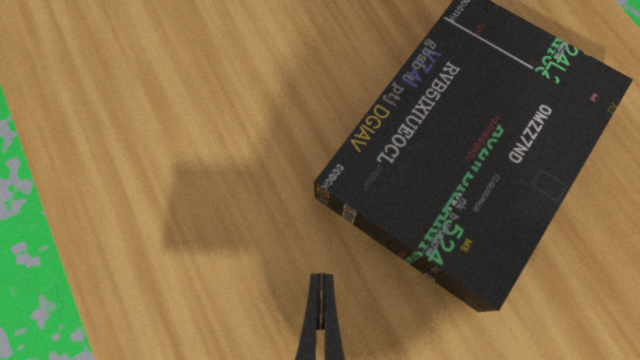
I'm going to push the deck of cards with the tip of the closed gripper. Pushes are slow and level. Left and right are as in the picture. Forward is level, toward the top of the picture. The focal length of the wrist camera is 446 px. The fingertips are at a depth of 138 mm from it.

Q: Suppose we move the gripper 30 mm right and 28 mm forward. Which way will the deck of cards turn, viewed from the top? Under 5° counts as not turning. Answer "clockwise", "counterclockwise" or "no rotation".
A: no rotation

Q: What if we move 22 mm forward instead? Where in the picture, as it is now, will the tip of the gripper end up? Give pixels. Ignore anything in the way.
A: (321, 207)
